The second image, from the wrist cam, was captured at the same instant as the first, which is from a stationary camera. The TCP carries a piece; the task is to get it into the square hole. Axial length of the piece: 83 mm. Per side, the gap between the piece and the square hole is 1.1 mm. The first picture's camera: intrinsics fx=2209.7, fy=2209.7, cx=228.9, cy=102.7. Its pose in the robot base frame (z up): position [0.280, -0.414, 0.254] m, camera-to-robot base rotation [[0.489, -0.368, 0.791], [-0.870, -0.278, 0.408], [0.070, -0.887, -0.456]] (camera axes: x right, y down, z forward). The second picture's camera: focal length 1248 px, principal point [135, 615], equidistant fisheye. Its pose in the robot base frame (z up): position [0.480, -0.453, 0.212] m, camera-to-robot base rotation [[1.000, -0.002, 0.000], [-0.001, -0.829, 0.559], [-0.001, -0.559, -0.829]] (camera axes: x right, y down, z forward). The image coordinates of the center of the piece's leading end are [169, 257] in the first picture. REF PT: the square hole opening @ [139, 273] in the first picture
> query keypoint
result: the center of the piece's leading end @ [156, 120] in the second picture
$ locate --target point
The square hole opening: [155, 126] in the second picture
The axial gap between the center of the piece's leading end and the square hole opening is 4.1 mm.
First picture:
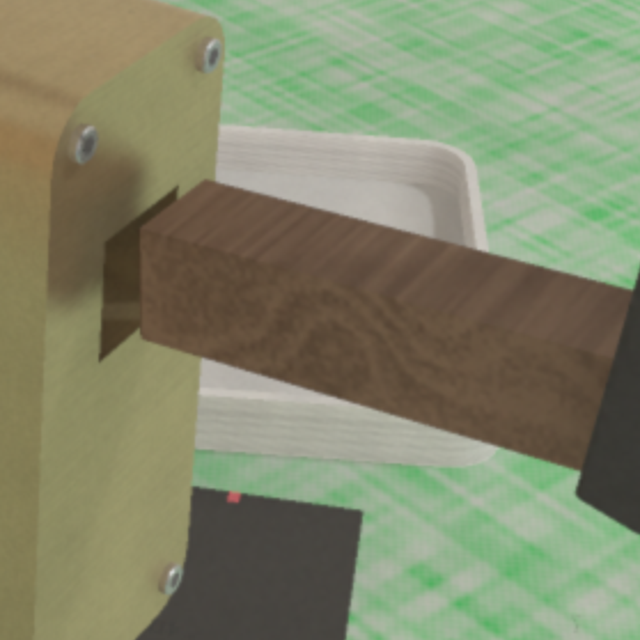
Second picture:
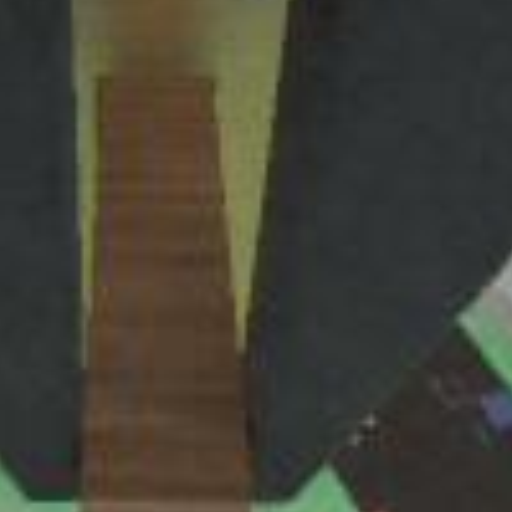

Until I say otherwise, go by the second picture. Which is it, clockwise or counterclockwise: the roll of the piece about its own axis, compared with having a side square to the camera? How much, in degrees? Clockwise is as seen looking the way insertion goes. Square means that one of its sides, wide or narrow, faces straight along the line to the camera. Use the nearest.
clockwise, 2.1°
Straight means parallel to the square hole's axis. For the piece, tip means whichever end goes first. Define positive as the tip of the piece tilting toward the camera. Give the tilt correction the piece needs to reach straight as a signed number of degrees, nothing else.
4.5
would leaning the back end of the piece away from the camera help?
yes
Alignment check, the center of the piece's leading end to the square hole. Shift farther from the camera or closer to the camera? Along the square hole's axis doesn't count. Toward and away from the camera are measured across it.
farther
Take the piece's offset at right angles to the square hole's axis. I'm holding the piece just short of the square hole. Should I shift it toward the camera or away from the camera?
I should shift it away from the camera.
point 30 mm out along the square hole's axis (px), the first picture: [355, 351]
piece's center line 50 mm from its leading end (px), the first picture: [551, 364]
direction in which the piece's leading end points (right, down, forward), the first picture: [-0.87, -0.21, 0.45]
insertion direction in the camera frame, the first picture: [-0.87, -0.28, 0.41]
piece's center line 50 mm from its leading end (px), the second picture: [160, 339]
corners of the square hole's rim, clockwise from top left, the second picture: [94, 76], [217, 77], [212, 174], [96, 173]
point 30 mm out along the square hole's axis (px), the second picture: [158, 255]
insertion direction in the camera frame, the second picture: [0.00, -0.83, 0.56]
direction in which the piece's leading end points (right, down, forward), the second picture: [0.00, -0.78, 0.62]
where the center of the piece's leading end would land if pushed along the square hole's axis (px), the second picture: [155, 105]
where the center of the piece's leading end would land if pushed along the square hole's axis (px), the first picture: [140, 246]
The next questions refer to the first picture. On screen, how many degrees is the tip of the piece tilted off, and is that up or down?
3.5°, down
